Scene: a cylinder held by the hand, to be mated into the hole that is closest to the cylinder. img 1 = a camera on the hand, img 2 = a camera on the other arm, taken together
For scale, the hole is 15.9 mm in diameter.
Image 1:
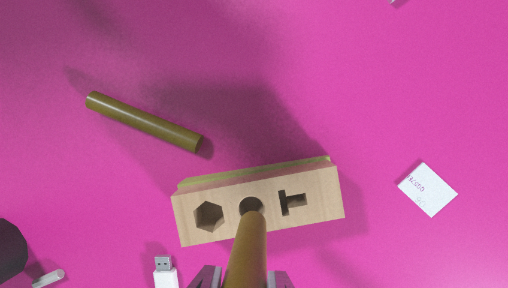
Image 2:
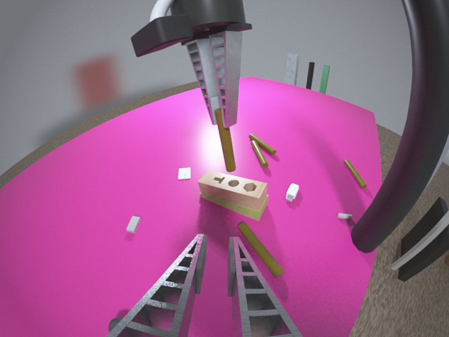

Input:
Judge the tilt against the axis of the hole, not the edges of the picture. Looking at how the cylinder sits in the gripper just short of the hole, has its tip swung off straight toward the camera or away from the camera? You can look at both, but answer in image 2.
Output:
Its tip has swung 4° away from the camera.
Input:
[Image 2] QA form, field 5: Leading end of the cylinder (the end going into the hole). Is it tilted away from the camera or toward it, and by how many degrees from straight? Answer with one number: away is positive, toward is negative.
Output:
4°
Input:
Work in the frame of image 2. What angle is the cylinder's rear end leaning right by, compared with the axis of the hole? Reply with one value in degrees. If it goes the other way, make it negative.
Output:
-1
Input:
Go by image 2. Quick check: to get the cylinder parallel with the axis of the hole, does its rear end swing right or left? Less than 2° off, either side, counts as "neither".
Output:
neither
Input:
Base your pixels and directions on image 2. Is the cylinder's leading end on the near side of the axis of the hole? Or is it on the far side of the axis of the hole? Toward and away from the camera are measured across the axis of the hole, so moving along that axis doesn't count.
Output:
far side
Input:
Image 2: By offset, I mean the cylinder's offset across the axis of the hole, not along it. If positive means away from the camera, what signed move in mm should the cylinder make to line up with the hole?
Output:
-1 mm
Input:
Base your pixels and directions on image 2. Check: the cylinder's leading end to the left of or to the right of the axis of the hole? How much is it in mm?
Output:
left, 1 mm
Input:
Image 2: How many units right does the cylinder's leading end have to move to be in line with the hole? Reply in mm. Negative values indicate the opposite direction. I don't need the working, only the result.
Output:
1
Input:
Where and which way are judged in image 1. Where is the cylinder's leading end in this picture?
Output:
(252, 224)
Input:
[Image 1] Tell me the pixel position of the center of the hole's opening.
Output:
(251, 209)
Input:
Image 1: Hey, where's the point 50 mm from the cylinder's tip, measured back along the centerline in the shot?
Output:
(247, 261)
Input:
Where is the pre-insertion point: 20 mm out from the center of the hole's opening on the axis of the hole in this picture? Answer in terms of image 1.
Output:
(250, 219)
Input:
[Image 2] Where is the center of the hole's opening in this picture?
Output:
(233, 183)
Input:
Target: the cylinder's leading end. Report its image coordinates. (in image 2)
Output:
(231, 168)
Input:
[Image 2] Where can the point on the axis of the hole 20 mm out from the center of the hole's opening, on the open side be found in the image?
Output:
(232, 172)
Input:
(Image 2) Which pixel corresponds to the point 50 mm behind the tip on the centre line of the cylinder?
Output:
(225, 139)
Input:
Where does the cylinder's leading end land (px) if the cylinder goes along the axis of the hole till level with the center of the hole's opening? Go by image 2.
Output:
(232, 182)
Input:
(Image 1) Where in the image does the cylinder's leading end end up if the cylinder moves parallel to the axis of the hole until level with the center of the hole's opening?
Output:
(253, 209)
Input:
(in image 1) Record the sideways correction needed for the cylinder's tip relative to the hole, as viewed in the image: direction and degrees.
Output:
Left, 2°
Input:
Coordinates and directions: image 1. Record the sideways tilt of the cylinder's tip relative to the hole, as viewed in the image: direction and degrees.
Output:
Right, 2°
